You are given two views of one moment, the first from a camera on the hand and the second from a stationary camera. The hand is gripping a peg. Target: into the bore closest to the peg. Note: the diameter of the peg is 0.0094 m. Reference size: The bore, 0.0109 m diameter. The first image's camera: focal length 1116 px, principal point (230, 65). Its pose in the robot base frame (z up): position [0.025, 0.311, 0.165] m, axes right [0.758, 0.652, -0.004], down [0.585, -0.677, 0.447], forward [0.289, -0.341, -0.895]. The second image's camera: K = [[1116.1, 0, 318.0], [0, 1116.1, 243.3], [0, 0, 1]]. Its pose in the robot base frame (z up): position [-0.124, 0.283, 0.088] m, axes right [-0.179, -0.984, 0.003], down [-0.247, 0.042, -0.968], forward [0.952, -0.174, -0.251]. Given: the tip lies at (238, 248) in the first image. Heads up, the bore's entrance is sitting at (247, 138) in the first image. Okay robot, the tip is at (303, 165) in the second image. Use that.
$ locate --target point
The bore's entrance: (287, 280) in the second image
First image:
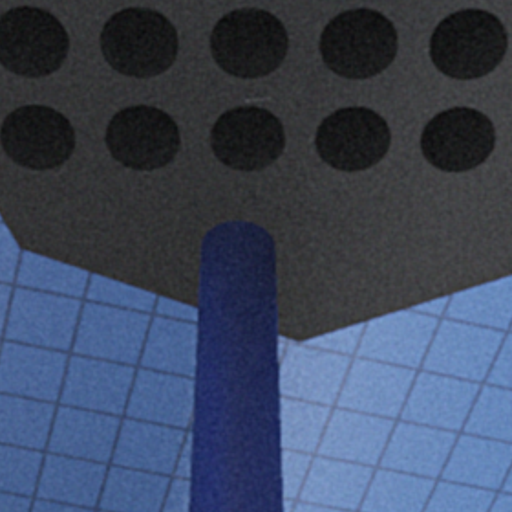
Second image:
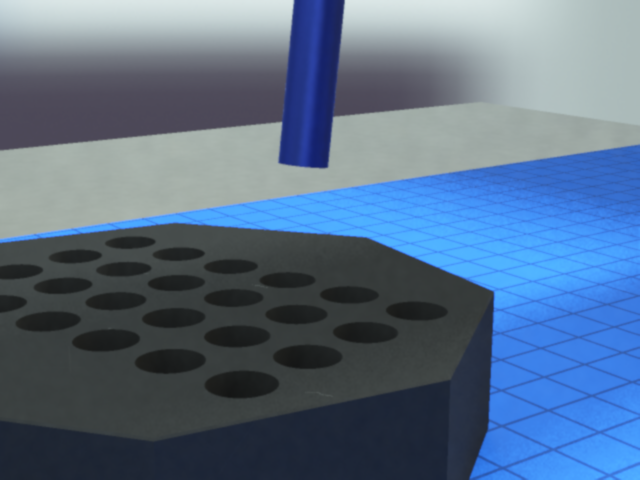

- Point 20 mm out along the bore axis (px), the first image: (249, 219)
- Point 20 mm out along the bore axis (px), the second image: (287, 177)
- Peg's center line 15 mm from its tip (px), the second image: (311, 84)
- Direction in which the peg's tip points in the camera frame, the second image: [-0.10, 0.98, 0.14]
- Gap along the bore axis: 22.1 mm
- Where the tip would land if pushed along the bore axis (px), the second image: (303, 278)
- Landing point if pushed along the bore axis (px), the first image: (237, 156)
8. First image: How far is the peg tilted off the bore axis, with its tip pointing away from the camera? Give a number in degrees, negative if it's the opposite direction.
-8
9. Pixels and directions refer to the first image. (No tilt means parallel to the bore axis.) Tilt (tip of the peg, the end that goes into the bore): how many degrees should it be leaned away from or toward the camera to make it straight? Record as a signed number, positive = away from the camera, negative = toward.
8°
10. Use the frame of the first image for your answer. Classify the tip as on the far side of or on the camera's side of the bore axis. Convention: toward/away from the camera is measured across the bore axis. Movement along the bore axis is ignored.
Far side
